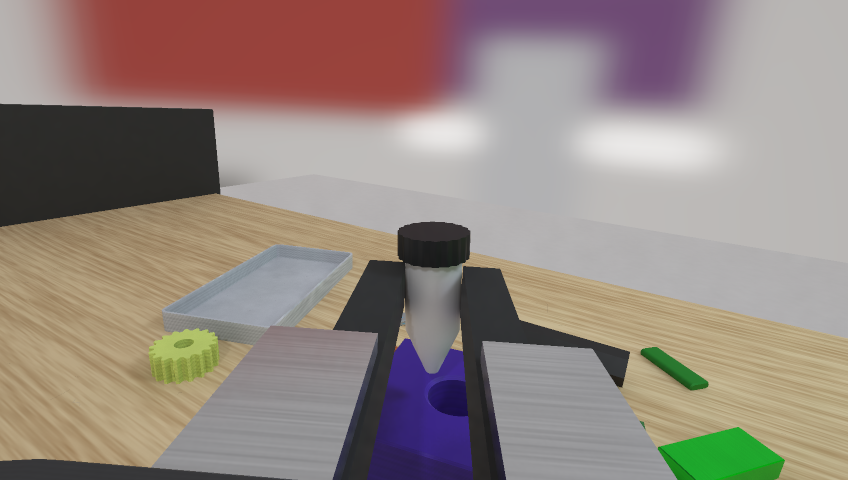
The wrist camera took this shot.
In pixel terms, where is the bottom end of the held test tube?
x=432, y=369

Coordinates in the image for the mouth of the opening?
x=456, y=394

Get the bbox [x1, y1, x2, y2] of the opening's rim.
[428, 376, 484, 413]

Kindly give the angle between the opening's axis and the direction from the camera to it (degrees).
53°

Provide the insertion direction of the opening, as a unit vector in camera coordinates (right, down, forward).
[-0.05, 0.95, 0.30]

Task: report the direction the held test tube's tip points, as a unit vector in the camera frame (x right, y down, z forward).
[-0.01, 0.96, 0.29]

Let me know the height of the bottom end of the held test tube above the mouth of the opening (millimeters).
11.7 mm

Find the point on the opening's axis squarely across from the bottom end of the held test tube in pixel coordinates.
x=458, y=368

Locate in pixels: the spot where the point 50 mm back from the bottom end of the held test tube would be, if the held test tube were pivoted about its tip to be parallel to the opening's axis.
x=440, y=242

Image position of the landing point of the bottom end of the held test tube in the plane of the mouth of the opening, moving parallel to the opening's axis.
x=430, y=396

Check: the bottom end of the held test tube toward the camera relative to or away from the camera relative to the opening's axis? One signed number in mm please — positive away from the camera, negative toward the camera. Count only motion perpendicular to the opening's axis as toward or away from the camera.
-2.9

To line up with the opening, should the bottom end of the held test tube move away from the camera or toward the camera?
away

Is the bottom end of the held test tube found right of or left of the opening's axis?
left

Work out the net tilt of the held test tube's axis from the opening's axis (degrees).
3°

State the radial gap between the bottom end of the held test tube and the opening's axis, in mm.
10.3 mm
